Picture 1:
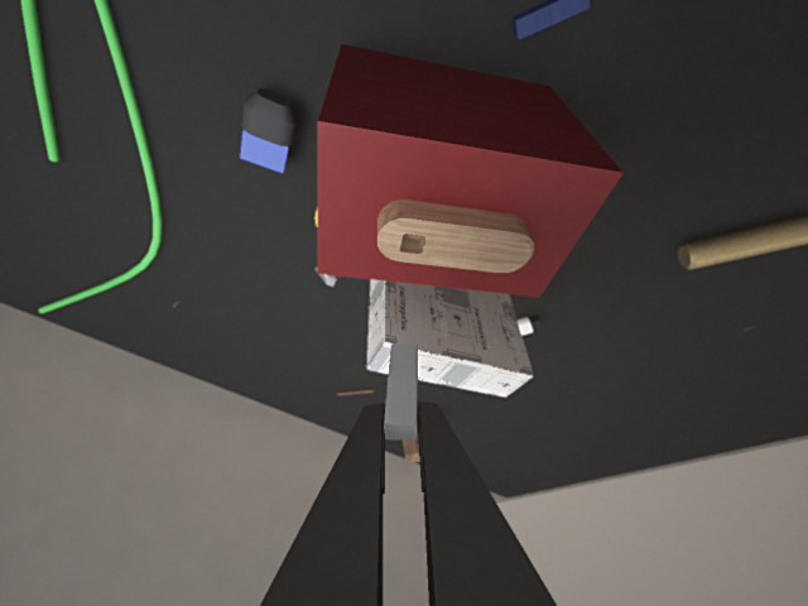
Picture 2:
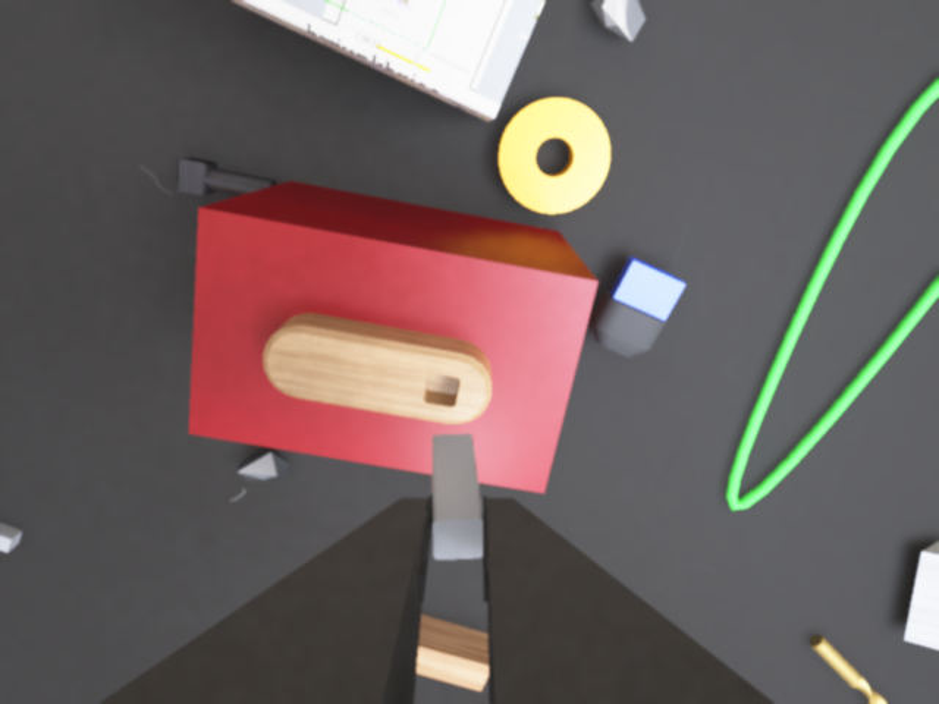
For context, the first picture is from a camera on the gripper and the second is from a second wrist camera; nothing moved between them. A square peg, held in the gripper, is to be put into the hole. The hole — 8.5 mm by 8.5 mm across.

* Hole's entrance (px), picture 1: (412, 244)
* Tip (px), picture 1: (404, 352)
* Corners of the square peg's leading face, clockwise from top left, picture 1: (390, 343), (418, 344), (417, 361), (391, 360)
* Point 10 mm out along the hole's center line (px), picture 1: (414, 262)
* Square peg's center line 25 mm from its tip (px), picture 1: (400, 432)
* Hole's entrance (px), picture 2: (441, 390)
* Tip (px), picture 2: (452, 451)
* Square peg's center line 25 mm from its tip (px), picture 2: (458, 539)
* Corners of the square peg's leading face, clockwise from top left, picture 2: (431, 434), (473, 433), (472, 467), (432, 469)
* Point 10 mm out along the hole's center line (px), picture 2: (439, 406)
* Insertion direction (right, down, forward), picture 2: [0.01, -0.33, 0.94]
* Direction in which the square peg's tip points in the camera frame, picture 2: [-0.06, -0.42, 0.91]
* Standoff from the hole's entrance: 43.3 mm
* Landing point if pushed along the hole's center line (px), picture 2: (458, 371)
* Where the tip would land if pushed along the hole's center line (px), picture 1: (400, 255)

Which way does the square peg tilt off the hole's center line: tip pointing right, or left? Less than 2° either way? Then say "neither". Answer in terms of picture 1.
Right

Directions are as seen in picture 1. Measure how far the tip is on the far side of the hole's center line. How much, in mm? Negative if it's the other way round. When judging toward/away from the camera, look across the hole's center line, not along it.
+5.1

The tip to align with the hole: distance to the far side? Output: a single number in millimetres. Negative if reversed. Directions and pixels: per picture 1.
-5.1

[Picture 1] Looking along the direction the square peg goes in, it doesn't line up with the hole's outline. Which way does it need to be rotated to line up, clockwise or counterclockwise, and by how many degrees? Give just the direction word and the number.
clockwise 11

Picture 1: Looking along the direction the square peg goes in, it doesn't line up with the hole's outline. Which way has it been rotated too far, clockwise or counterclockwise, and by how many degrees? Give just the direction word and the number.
counterclockwise 11

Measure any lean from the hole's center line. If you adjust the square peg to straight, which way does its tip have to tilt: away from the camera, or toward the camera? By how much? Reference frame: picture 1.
Toward the camera, 6 degrees

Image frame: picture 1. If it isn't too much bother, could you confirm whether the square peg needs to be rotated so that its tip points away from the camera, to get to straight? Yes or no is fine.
No

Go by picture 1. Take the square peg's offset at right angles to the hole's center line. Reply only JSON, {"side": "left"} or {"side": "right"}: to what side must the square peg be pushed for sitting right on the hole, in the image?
{"side": "right"}

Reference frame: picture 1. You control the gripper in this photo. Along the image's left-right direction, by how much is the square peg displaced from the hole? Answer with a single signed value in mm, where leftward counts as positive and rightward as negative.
+4.7 mm

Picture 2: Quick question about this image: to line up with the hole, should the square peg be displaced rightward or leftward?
It should be displaced leftward.

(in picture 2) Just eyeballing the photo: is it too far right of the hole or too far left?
It's too far right.
